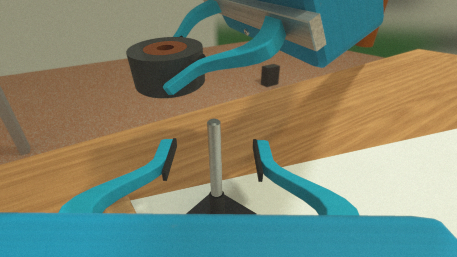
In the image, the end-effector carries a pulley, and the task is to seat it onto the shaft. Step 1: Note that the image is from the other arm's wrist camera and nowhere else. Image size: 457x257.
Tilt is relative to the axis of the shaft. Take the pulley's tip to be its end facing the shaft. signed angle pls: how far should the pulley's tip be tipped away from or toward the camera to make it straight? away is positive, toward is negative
-6.3°

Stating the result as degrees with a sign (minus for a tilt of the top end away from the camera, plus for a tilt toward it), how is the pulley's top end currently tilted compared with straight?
+6.3°

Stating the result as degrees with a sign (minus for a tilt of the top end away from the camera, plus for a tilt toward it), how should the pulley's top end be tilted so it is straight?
-6.3°

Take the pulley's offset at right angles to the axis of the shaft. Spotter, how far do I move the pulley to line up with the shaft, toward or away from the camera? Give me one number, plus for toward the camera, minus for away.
+19 mm

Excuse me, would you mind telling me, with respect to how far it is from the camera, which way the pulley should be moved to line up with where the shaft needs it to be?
Nearer the camera

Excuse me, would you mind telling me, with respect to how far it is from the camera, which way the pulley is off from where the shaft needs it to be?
Too far from the camera

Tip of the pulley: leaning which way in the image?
Right

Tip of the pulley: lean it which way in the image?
Left

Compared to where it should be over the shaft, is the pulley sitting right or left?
left

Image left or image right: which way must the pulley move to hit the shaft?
Image right
